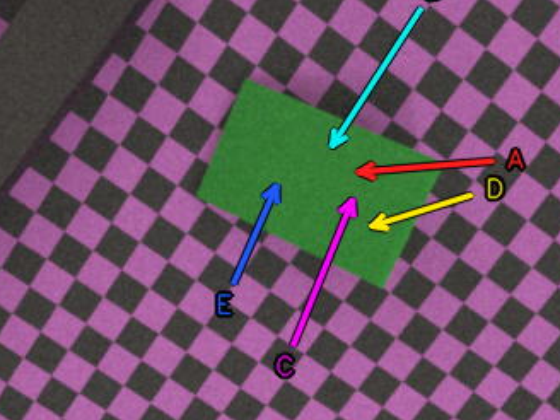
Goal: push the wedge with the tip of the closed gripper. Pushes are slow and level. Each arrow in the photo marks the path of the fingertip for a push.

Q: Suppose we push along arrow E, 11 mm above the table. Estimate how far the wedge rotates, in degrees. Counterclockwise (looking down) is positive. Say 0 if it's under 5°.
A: -28
